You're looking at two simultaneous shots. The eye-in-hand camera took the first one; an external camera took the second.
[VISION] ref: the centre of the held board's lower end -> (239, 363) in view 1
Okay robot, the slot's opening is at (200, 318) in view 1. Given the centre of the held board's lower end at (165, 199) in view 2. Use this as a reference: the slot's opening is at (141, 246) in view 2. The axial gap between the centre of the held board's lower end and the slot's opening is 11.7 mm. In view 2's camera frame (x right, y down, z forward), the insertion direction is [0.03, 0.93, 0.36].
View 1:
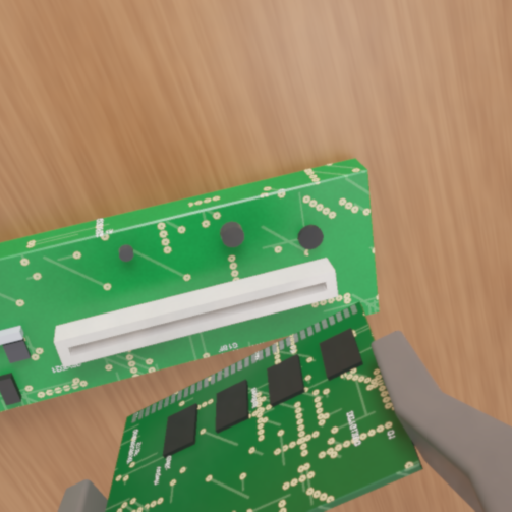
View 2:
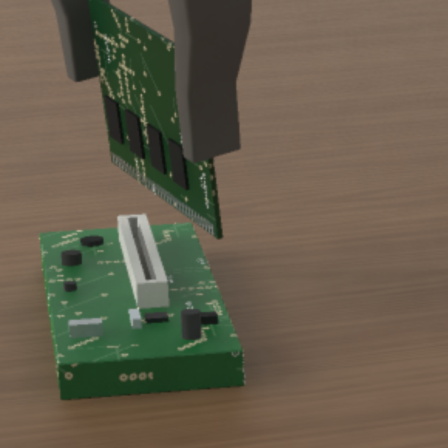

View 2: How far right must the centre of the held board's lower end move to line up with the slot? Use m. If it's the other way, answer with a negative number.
-0.0076
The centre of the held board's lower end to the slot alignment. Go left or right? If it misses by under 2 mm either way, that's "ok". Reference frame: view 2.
left
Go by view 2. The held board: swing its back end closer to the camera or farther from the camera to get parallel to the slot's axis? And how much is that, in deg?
10.1 degrees farther
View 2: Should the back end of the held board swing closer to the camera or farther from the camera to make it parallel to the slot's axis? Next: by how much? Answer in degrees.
10.1 degrees farther
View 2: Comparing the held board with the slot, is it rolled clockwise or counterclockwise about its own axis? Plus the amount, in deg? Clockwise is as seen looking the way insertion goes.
20.5 degrees counterclockwise
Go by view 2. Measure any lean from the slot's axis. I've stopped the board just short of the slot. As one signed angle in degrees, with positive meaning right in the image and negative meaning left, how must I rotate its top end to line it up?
4.0°
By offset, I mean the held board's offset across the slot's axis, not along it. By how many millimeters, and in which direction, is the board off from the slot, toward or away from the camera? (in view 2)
7.6 mm away from the camera
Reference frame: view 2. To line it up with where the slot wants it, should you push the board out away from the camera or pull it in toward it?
Pull in
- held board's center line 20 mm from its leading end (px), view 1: (240, 417)
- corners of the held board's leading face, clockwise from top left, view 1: (131, 414), (354, 303), (357, 308), (134, 418)
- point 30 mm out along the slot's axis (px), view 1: (218, 396)
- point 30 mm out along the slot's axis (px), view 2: (134, 142)
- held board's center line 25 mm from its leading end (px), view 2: (154, 117)
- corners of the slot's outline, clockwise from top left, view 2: (127, 217), (137, 217), (156, 279), (145, 280)
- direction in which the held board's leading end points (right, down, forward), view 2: [0.08, 0.85, 0.52]
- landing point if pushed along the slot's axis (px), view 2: (167, 238)
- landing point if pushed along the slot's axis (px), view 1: (231, 335)
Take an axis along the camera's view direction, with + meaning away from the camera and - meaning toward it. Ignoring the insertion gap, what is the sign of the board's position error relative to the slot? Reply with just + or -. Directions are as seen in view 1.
+
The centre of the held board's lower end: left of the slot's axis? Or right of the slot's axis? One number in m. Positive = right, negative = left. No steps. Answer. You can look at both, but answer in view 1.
0.0069
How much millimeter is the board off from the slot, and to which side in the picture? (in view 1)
6.9 mm to the right
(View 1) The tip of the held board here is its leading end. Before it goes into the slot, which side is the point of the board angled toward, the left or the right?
It's angled toward the right.
